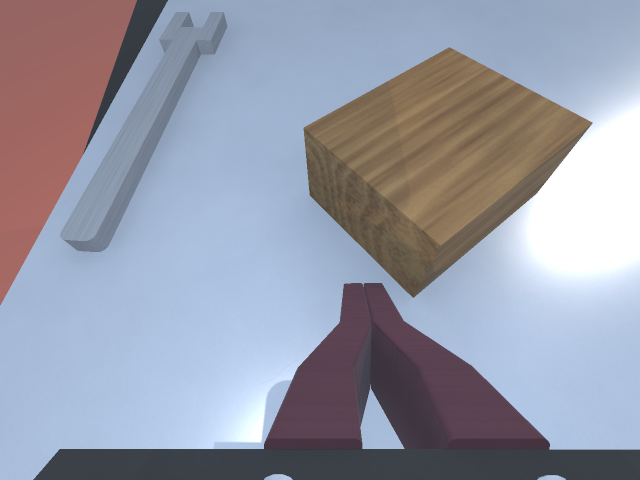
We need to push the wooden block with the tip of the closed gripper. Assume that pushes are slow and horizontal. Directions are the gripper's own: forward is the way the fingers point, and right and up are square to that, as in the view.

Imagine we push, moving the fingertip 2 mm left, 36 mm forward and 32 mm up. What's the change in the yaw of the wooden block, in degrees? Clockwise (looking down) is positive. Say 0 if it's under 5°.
18

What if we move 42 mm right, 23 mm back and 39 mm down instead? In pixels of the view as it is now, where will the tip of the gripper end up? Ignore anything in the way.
(518, 476)
